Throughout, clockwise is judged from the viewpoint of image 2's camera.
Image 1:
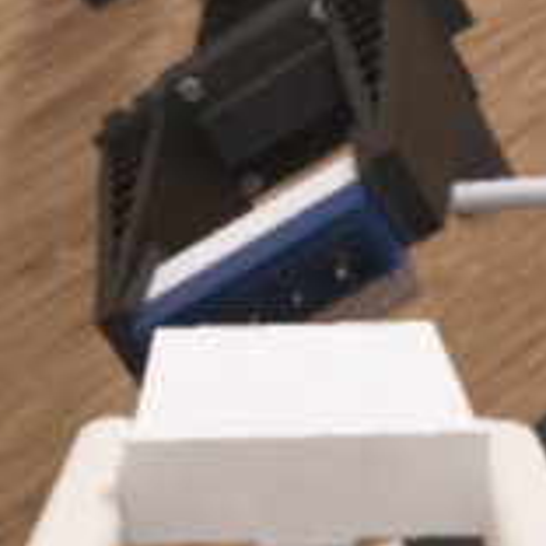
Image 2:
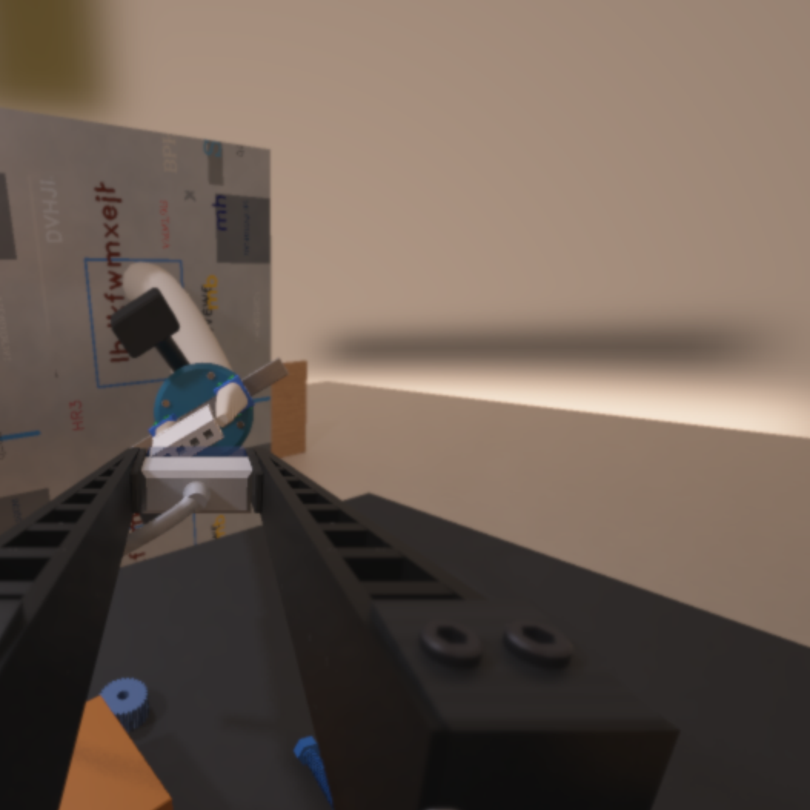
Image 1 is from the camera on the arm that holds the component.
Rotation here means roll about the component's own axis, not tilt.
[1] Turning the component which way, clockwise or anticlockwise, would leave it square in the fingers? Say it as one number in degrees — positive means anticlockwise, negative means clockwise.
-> 1
